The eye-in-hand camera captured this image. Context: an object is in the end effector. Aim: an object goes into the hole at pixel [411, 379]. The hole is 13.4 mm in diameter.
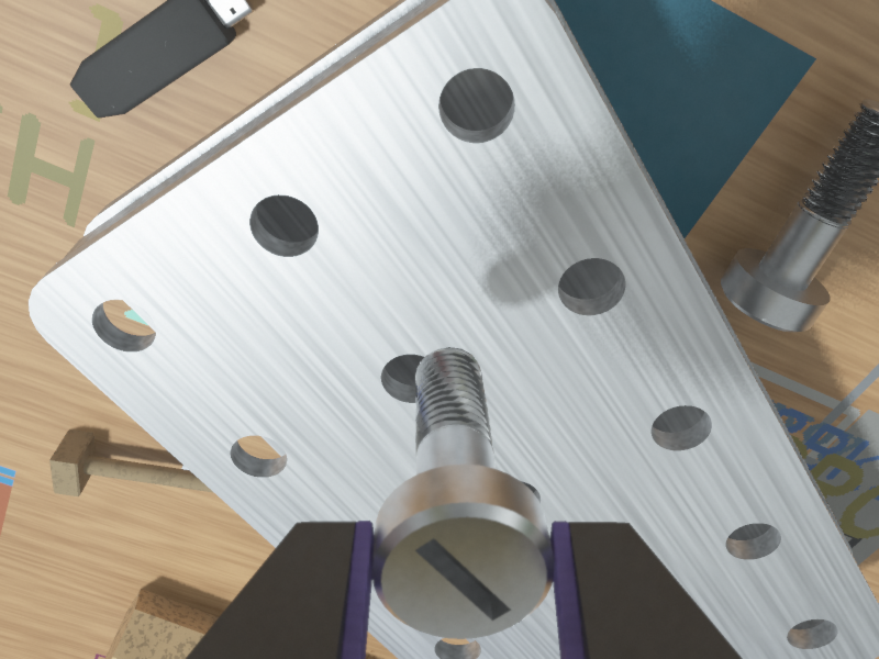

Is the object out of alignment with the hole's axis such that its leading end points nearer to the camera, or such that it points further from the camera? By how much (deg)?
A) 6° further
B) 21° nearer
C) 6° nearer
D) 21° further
A
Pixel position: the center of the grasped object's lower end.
(448, 374)
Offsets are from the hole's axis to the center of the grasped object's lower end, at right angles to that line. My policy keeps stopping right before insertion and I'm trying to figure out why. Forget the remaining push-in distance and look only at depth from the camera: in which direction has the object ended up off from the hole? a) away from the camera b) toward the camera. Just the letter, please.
b
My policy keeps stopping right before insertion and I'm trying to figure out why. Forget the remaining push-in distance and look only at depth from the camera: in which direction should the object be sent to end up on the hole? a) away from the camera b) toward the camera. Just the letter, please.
a
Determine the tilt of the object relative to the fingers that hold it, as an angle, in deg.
15°
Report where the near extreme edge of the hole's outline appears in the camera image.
(412, 354)
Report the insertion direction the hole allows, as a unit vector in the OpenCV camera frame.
[0.03, -0.56, 0.83]
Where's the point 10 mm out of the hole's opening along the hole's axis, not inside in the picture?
(408, 408)
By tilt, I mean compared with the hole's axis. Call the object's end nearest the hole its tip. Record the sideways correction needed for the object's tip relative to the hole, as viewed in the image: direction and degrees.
Right, 3°
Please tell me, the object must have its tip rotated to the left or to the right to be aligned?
To the right.
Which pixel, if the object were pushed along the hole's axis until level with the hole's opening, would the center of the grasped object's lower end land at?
(451, 299)
